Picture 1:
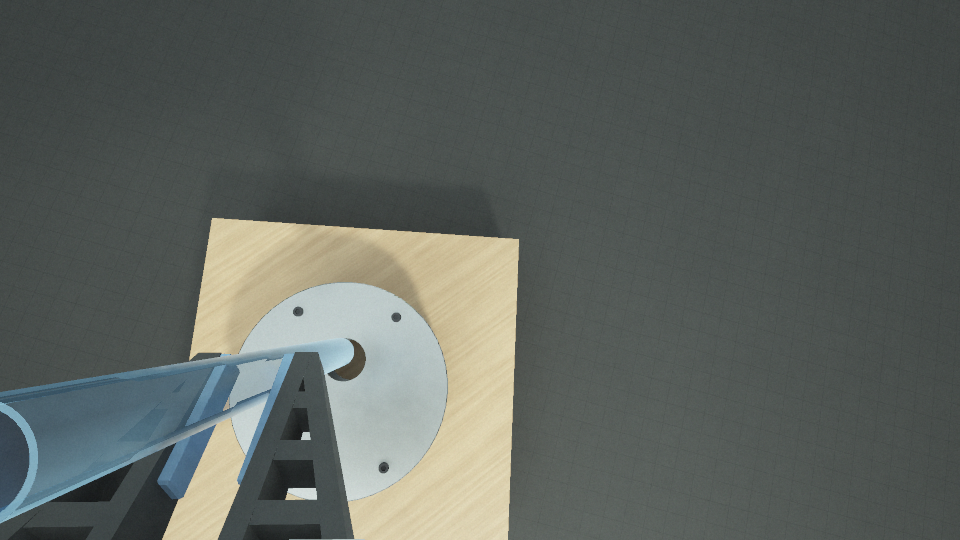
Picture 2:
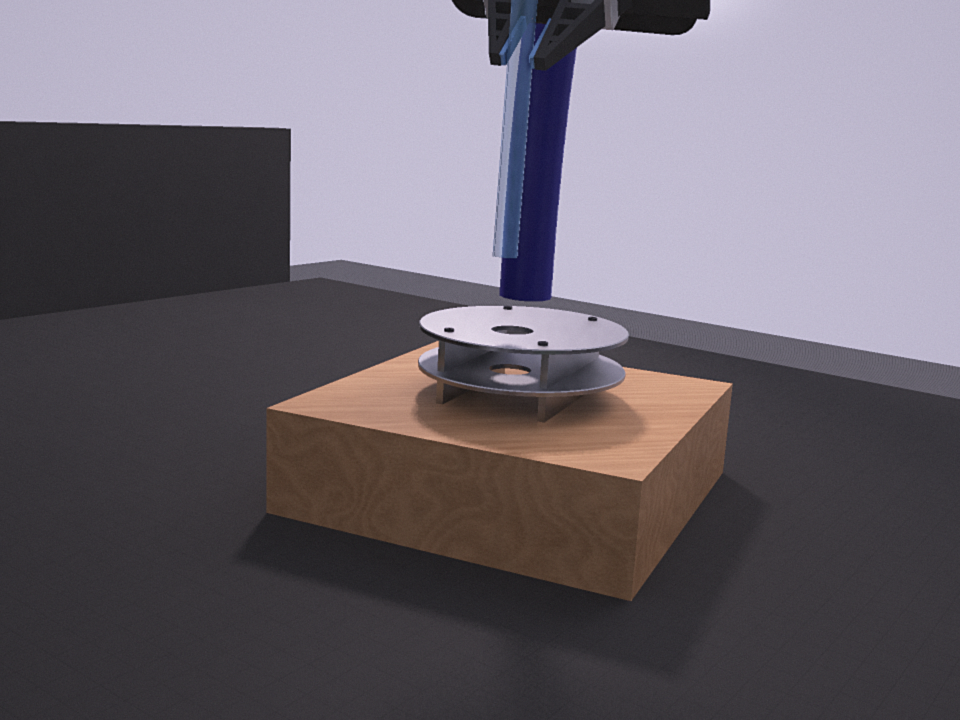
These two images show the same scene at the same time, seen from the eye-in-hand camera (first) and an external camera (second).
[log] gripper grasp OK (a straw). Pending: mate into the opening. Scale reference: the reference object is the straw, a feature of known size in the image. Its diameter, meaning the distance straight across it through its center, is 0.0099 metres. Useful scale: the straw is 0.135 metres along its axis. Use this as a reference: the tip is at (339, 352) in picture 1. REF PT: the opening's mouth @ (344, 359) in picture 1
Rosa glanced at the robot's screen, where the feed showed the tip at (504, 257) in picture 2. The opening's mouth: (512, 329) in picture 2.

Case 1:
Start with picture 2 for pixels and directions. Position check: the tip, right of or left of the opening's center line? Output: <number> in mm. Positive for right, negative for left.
-4.8

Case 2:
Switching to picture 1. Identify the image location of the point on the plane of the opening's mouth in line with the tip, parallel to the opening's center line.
(354, 353)

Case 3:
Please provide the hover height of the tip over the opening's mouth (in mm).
29.8

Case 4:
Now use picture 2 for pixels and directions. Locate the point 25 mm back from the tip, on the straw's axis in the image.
(509, 193)

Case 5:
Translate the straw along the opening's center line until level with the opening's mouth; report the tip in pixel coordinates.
(500, 329)

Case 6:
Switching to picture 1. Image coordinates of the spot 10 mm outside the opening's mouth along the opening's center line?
(339, 359)

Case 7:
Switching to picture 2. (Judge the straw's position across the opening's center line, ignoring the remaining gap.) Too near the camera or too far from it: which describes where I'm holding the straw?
Too near the camera.

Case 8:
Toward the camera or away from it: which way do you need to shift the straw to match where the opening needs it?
Away

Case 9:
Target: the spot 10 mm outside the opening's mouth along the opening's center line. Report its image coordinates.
(513, 305)

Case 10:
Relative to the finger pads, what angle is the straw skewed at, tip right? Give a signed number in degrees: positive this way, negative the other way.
4

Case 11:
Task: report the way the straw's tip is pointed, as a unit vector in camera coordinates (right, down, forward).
[-0.07, 0.98, 0.16]

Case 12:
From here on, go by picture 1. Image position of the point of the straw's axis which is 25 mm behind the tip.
(322, 357)

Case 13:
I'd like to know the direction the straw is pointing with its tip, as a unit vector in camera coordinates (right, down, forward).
[-0.08, 0.11, 0.99]

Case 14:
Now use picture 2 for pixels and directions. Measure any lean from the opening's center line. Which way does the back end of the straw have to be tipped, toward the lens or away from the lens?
Toward the lens

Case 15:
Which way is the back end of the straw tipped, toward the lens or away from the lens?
Away from the lens

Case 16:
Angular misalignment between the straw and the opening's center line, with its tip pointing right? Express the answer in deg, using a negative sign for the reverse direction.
-1
